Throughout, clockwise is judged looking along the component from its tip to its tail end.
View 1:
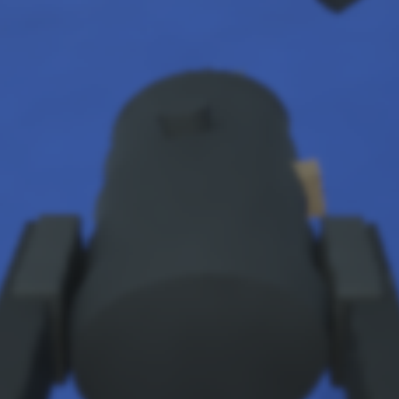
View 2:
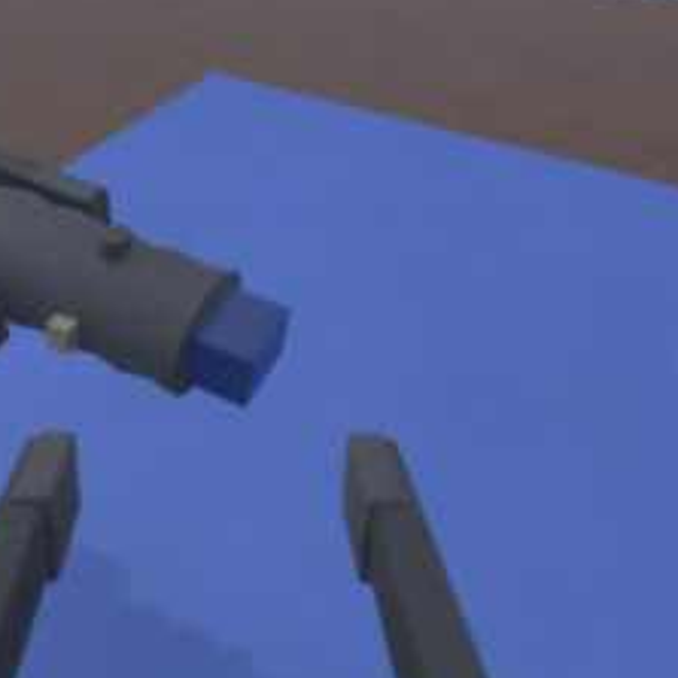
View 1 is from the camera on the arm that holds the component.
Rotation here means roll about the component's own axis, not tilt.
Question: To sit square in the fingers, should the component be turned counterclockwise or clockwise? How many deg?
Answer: Counterclockwise, 10°
